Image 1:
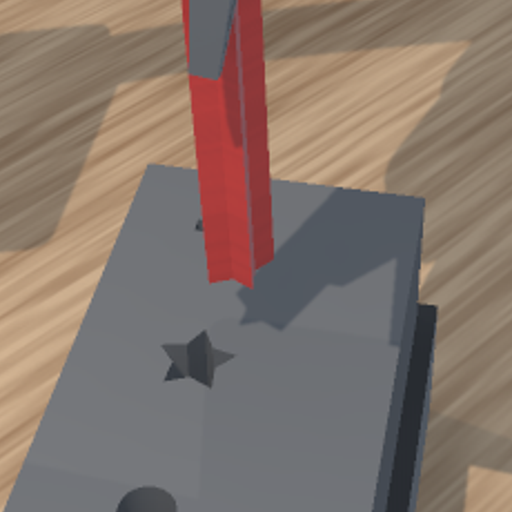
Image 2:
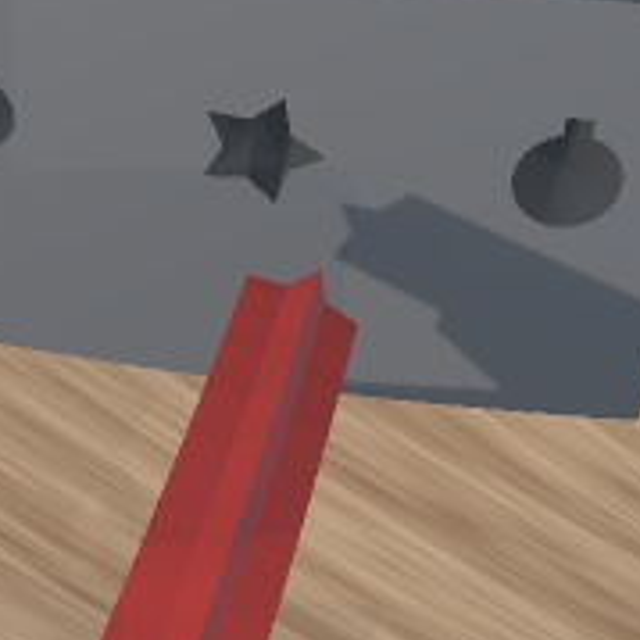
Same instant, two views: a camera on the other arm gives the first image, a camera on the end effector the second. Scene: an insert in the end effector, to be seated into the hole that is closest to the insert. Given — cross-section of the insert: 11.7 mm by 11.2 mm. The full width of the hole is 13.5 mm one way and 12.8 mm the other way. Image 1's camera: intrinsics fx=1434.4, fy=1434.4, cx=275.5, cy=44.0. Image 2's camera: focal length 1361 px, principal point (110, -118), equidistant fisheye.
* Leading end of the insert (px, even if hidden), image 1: (237, 266)
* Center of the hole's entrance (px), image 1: (195, 359)
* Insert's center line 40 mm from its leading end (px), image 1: (223, 88)
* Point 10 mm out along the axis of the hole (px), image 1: (193, 318)
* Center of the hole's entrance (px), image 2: (259, 150)
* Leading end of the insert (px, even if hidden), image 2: (296, 308)
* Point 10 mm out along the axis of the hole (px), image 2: (247, 206)
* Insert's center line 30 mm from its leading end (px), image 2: (219, 536)
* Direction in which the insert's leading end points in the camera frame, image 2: [0.31, -0.37, 0.88]
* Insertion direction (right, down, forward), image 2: [0.21, -0.38, 0.90]
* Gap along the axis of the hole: 17.1 mm
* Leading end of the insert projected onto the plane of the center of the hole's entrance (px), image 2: (312, 205)
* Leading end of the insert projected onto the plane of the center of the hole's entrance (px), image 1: (239, 337)
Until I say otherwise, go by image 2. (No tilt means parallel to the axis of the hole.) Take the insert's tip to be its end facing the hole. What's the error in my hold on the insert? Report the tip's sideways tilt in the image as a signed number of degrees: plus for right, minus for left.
6°
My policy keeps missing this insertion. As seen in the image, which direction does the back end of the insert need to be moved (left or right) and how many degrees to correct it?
Right, 6 degrees
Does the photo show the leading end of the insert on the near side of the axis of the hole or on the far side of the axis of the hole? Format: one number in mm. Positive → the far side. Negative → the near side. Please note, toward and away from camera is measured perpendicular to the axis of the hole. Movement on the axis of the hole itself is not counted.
5.9
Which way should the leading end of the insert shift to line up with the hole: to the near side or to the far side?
Near side
